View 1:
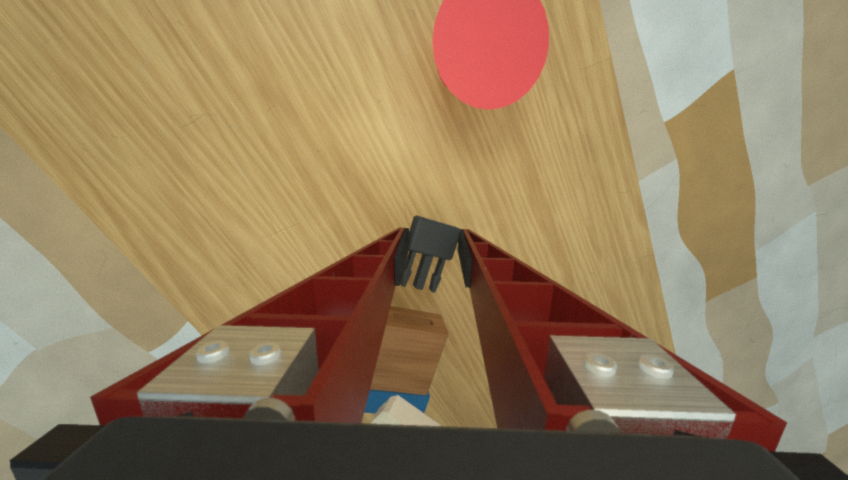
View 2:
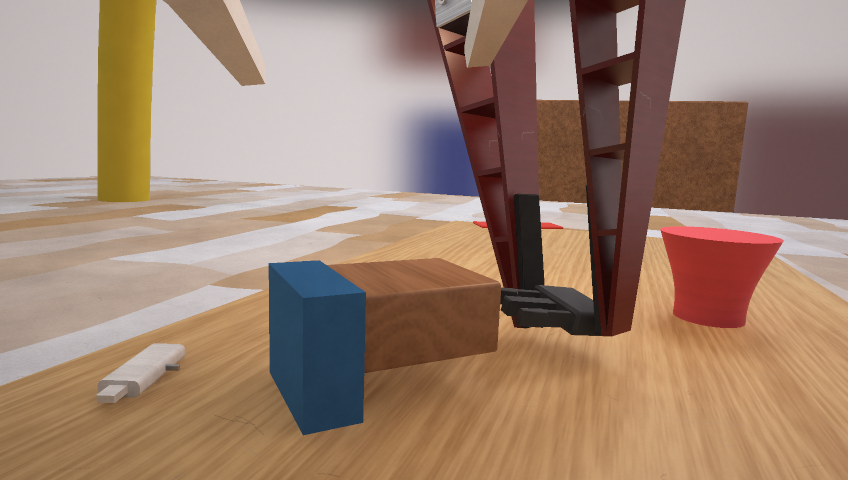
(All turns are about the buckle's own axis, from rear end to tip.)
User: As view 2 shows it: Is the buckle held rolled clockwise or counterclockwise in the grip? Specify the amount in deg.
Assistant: Clockwise, 22°
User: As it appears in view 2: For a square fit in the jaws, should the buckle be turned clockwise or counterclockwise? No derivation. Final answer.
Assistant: Counterclockwise
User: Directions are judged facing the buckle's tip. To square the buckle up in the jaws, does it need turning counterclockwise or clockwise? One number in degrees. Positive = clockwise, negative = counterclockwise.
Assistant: -22
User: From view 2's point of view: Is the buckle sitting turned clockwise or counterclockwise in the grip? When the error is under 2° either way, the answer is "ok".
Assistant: Clockwise
